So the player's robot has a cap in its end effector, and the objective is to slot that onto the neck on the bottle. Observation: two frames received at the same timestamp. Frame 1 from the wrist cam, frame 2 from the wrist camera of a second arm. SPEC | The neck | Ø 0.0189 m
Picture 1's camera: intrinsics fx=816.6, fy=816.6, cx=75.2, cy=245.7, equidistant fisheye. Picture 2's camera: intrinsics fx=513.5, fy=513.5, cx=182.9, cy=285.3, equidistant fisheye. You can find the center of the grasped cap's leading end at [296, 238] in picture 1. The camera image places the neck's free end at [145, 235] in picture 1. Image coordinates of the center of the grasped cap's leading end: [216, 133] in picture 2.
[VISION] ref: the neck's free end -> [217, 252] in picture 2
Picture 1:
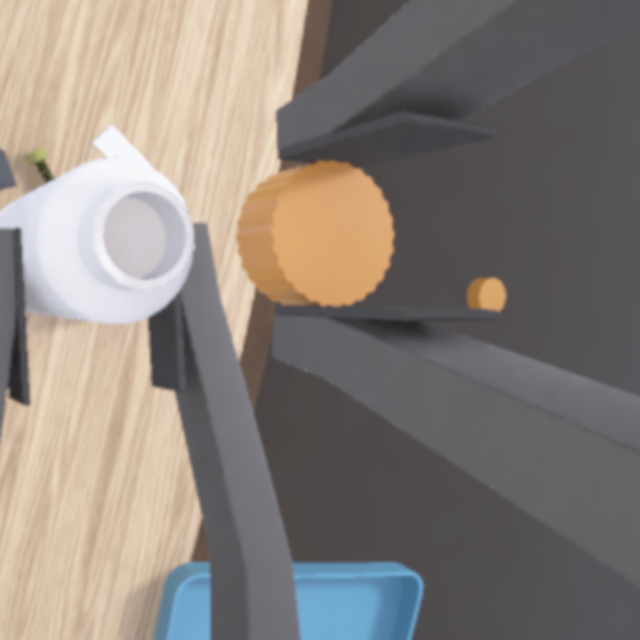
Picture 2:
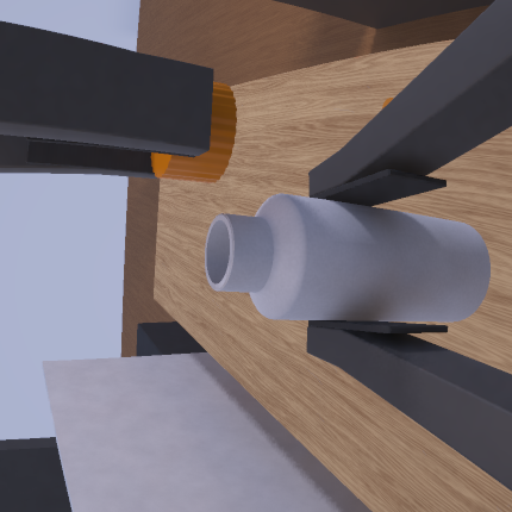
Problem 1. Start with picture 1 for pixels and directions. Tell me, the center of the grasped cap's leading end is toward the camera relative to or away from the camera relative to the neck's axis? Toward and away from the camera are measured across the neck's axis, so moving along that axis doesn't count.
away
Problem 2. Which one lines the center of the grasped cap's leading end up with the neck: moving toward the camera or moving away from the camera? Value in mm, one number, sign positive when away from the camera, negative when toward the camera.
-29.1
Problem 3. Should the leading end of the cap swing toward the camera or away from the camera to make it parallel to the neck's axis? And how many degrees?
0°
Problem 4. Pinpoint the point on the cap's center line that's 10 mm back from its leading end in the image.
[324, 234]
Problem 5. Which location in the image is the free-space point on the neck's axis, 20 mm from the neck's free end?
[190, 227]
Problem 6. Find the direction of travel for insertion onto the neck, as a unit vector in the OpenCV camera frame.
[-0.26, 0.05, 0.96]
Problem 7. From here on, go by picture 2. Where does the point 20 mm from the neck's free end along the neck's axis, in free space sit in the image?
[136, 246]
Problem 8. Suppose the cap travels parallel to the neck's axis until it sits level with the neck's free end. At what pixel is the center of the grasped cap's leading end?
[222, 134]
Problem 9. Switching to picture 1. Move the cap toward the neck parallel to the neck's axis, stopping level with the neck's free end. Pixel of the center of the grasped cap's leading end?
[292, 238]
